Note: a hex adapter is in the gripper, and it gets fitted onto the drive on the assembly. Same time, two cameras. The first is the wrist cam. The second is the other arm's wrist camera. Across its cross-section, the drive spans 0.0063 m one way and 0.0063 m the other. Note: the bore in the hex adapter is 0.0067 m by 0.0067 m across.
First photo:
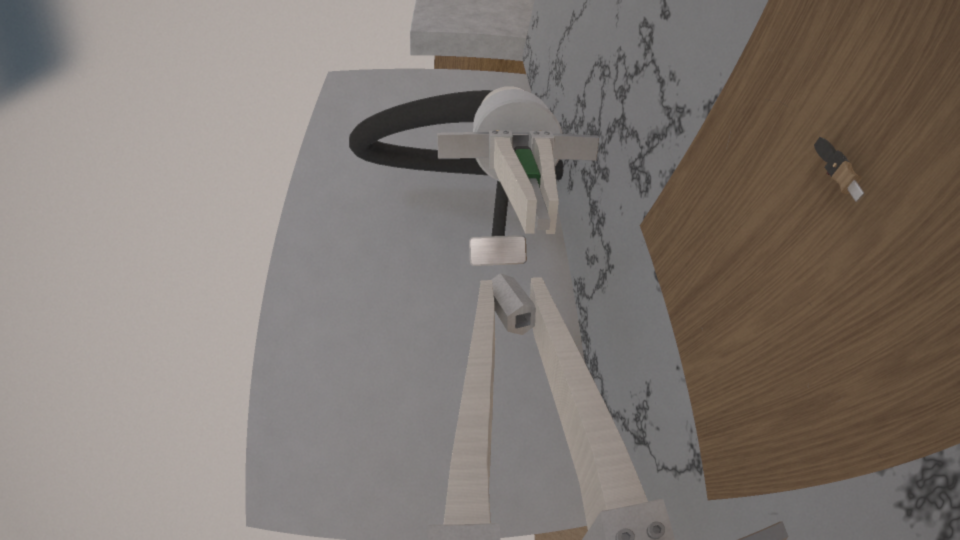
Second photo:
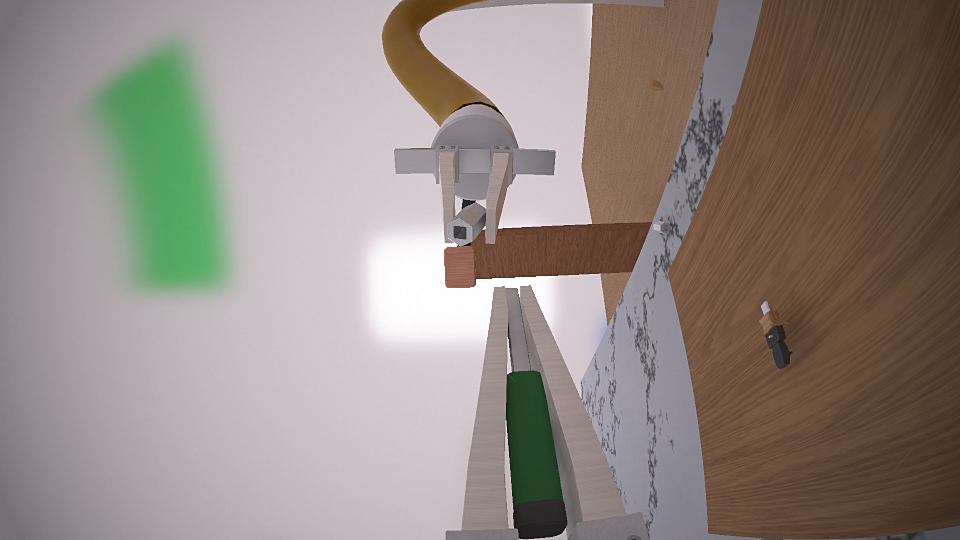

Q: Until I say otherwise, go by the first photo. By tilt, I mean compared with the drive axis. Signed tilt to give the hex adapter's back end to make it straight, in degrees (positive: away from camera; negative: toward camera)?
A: +3°
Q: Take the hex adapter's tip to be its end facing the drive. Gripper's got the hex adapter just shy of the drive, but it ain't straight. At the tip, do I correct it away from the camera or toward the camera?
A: Toward
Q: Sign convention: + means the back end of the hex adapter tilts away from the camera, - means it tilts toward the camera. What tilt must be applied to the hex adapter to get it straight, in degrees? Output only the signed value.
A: +3
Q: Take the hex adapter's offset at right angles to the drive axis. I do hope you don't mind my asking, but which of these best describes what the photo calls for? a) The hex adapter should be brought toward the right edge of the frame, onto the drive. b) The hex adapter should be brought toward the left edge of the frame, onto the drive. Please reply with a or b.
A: a
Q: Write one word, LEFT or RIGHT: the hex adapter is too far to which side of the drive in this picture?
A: LEFT
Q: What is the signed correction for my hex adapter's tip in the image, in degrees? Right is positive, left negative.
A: 18°
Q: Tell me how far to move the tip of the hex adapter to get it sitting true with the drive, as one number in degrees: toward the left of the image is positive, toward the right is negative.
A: -18°
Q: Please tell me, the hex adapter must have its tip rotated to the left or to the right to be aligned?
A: To the right.
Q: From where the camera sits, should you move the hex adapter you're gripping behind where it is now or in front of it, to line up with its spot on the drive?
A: In front
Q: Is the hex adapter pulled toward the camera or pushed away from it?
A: pushed
